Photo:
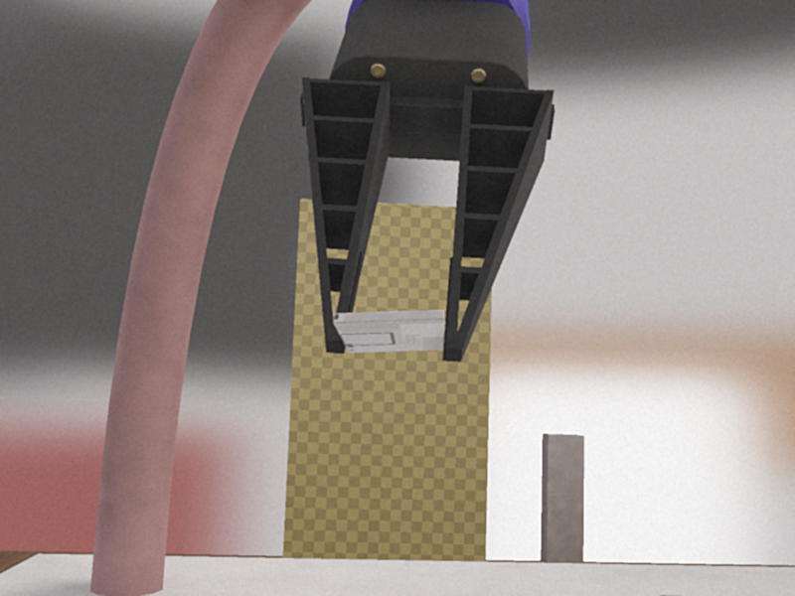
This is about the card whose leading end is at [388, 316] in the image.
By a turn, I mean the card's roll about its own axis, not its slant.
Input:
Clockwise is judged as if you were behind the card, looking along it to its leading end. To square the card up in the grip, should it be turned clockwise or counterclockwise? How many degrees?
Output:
Counterclockwise, 6°
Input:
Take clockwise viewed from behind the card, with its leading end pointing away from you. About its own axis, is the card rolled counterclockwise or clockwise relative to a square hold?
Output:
Clockwise
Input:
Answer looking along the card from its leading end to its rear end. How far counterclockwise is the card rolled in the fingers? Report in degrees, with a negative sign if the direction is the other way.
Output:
6
